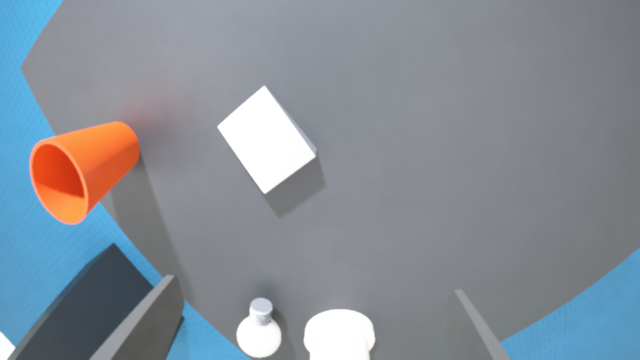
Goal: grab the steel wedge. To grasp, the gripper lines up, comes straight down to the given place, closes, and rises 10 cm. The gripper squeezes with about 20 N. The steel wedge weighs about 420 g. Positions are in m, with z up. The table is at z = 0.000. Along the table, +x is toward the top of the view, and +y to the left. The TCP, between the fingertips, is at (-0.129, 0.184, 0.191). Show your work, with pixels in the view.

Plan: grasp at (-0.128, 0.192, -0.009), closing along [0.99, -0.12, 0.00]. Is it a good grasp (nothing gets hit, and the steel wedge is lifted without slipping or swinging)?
Open fingertips: (309, 191) and (322, 88)
Their height above the table: -0.009 m
Way in: a finger hits the table at (329, 87).
Answer: No.
